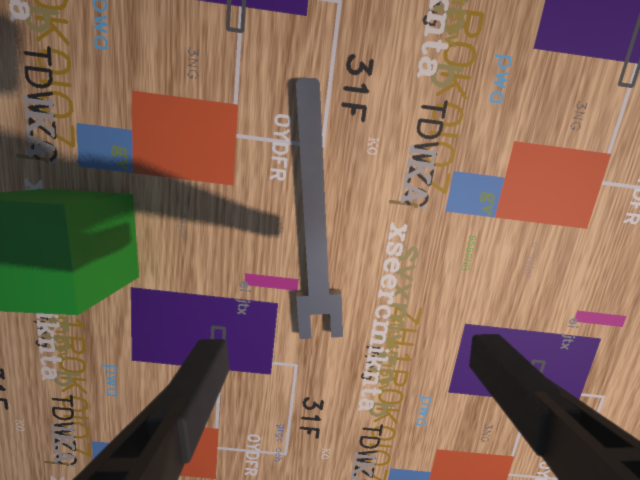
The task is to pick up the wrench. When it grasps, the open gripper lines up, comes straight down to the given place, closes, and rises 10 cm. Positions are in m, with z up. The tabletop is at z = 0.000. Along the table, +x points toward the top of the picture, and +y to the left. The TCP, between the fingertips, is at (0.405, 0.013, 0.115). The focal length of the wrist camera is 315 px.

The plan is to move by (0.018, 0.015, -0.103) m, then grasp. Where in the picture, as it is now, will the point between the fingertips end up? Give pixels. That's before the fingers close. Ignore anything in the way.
(311, 235)

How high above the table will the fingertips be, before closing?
0.012 m

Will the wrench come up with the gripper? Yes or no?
No
